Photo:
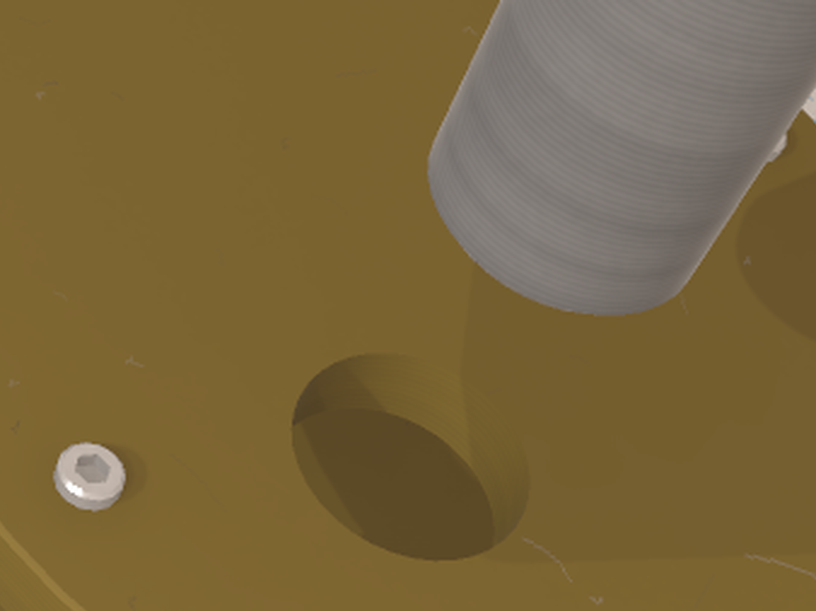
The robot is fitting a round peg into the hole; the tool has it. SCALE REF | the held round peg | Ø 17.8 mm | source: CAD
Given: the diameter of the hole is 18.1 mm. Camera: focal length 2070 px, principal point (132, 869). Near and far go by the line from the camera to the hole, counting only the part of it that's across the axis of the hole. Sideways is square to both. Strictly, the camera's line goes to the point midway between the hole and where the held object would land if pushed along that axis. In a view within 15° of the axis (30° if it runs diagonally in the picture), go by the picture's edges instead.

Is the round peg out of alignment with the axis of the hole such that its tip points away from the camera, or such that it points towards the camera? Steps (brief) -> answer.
If it were straight, the round peg would be seen about 50° from end-on
It's seen about 52° from end-on
Its tail end leans 52 - 50 = 2° away from the camera, so its tip points towards the camera
Final answer: towards

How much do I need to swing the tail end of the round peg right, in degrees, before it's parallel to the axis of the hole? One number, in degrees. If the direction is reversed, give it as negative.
1

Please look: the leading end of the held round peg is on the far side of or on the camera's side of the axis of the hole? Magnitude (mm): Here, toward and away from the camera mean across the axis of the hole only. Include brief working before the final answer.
Tip at (556, 218), hole at (412, 454)
Gap along the axis ≈ 23.3 mm
Pushed straight in, it lands at (418, 448)
Its miss has a component of 8.5 px away from the camera
Scale that way ≈ 10.46 px/mm
Offset = 8.5 / 10.46 = 0.8 mm
Final answer: far side, 0.8 mm
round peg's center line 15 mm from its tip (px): (668, 19)
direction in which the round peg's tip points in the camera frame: [-0.24, 0.47, 0.85]
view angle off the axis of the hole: 43°
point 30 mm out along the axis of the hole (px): (597, 145)
